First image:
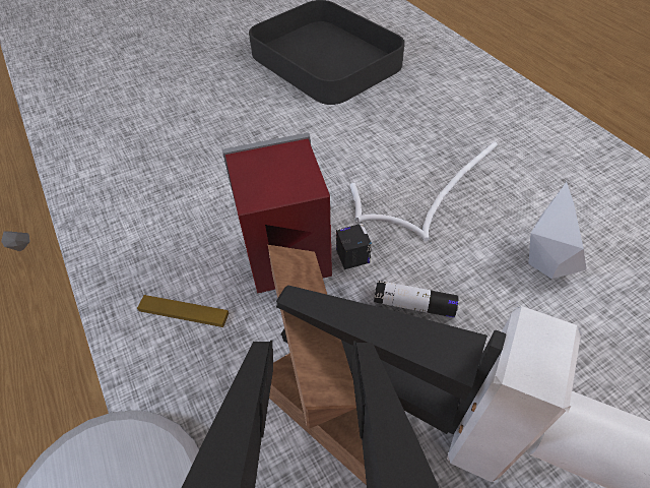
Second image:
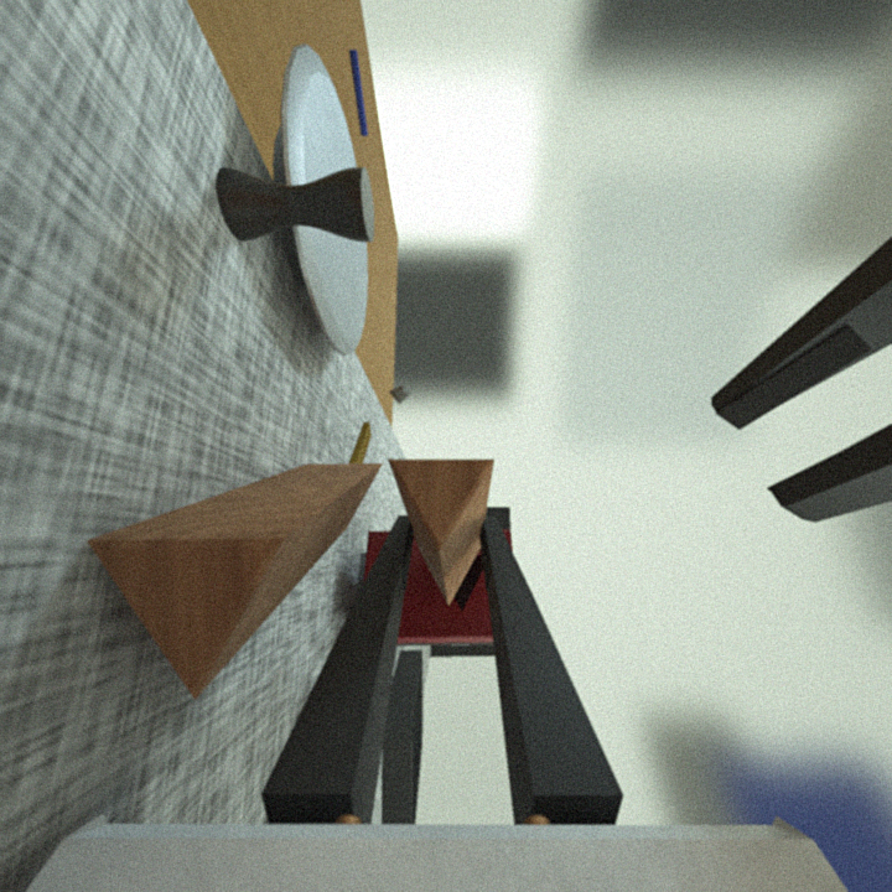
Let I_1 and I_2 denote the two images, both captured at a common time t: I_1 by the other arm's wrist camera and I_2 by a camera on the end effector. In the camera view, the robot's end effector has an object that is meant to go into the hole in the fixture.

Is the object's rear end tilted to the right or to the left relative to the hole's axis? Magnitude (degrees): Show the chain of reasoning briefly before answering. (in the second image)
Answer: Tip at [449, 566]
50 mm back along its center line: [446, 543]
If it were straight, that would be at [449, 544]
The difference has a component of 2.9 px to the left
At about 2.07 px/mm, that's 2.9 / 2.07 = 1.4 mm
Its rear end leans asin(1.4 / 50) = 2° that way, so its tip points to the right
=> 2 degrees left

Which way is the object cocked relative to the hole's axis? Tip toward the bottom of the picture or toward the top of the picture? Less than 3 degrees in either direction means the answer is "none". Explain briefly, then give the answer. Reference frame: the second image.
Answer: Tip at [449, 566]
50 mm back along its center line: [446, 543]
If it were straight, that would be at [449, 544]
The difference has a component of 1.2 px toward the top of the picture
At about 2.06 px/mm, that's 1.2 / 2.06 = 0.6 mm
Its rear end leans asin(0.6 / 50) = 1° that way, so its tip points toward the bottom of the picture
=> none

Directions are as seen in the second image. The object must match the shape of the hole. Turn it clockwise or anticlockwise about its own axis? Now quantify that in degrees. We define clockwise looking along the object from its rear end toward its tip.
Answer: 1 degree anticlockwise

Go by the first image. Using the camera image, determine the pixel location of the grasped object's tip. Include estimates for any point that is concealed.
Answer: [284, 256]

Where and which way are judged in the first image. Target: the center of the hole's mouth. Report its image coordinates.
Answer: [283, 239]

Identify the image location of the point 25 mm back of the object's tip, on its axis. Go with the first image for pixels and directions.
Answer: [292, 285]

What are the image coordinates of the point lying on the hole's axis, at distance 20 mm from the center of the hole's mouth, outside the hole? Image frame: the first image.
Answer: [289, 260]

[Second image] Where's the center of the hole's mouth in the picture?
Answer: [461, 573]

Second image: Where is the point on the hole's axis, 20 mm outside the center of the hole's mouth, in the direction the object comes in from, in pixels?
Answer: [462, 566]

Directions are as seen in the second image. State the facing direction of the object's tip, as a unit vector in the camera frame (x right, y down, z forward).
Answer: [0.02, 0.51, 0.86]

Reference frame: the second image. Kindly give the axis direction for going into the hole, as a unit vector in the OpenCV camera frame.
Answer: [-0.01, 0.50, 0.87]

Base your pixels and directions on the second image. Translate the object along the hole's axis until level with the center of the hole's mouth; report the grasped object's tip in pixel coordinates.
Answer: [449, 570]

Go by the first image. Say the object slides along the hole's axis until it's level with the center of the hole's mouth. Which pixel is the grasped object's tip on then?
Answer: [282, 246]
